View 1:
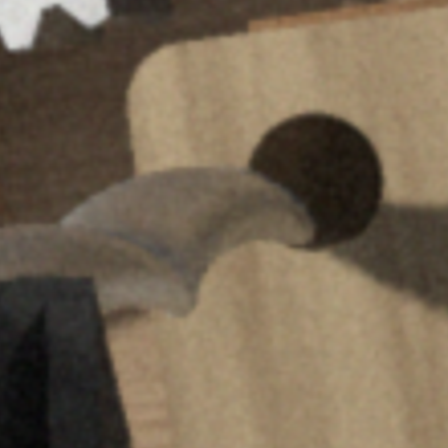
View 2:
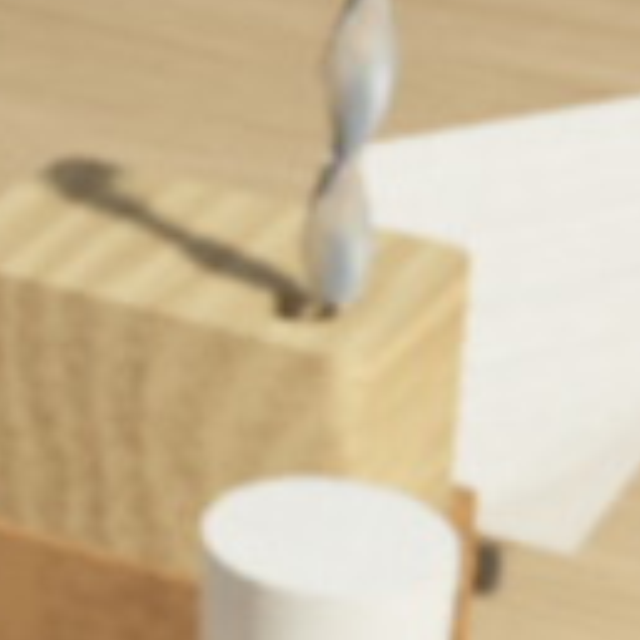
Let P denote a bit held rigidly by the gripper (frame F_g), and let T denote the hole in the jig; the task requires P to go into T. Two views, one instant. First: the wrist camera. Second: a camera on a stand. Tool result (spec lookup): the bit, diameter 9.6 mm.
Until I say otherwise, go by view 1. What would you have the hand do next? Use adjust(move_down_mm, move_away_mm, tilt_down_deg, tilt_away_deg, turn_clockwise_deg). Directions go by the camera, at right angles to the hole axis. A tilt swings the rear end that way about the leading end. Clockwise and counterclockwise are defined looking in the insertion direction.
adjust(-0.3, -3.7, -2, -2, 0)
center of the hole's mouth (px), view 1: (314, 182)
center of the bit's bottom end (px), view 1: (256, 204)
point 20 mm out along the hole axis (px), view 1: (226, 210)
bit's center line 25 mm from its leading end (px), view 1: (116, 266)
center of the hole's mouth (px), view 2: (300, 308)
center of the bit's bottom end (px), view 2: (329, 292)
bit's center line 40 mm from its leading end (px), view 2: (365, 7)
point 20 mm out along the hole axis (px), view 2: (310, 169)
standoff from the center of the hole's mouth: 2.9 mm
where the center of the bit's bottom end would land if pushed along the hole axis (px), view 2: (327, 312)
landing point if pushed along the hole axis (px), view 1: (269, 200)

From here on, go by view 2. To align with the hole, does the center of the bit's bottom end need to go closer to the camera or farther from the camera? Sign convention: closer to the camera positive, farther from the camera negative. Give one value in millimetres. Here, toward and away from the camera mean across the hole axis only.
-0.4
